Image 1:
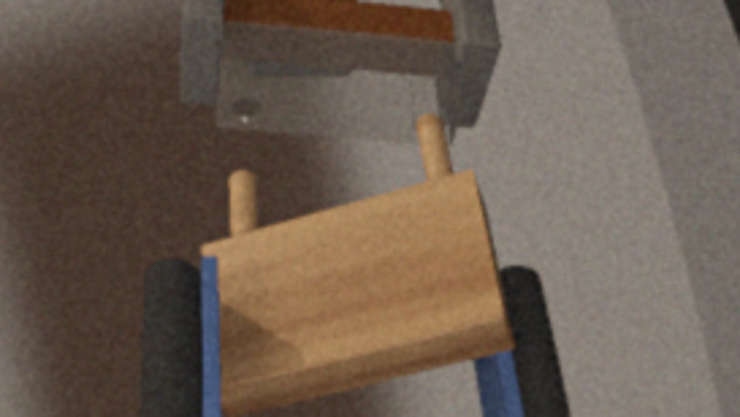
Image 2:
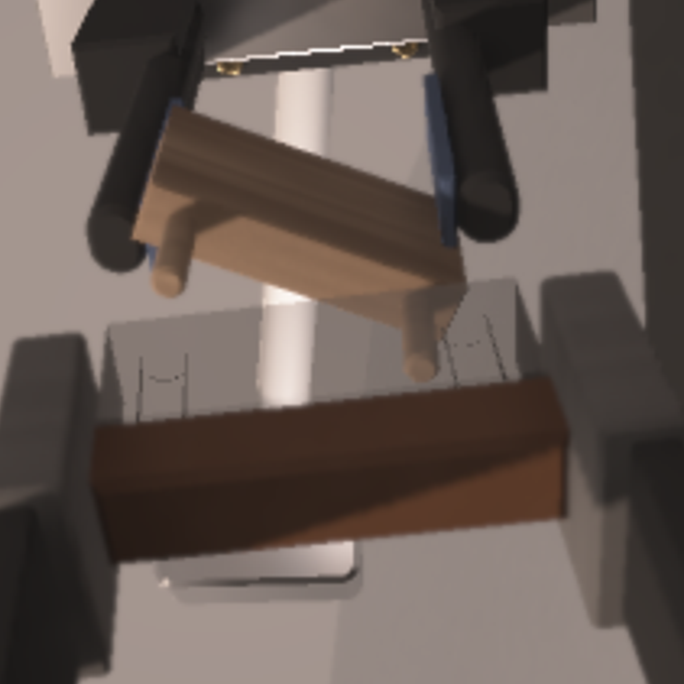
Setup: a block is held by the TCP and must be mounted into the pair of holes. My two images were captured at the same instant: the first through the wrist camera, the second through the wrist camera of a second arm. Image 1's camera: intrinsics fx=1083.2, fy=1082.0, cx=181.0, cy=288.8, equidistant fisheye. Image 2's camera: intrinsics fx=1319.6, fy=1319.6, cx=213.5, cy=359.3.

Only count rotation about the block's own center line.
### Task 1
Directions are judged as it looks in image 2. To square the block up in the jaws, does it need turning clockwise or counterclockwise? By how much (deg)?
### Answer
26 degrees counterclockwise
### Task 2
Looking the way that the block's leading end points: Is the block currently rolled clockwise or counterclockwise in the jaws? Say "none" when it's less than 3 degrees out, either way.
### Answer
counterclockwise
